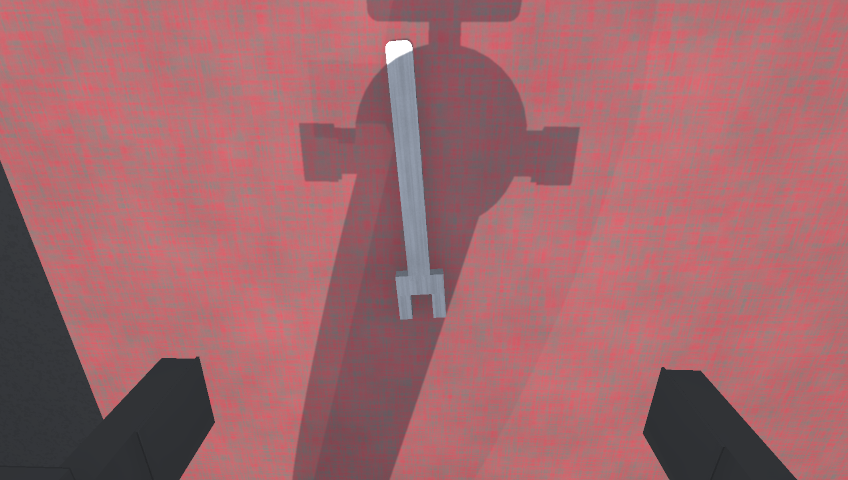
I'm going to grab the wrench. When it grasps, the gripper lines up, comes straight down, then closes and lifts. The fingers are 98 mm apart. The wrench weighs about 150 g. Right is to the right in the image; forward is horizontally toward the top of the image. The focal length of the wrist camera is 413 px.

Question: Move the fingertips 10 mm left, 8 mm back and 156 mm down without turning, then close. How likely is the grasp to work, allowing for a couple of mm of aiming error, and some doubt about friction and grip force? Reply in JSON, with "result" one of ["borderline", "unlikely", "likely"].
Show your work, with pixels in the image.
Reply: Open fingertips: (328, 207) and (498, 210)
Their height above the table: 5 mm
Way in: clear.
The fingers overlap it by 3 mm from their tips.
Width at the pads: 14 mm
Once gripped, the pads press on it head-on.
Weight: about 150 g
Center of mass: (413, 208), 0 mm horizontally from the middle of where it's gripped
The pads can hold that.
Answer: {"result": "likely"}
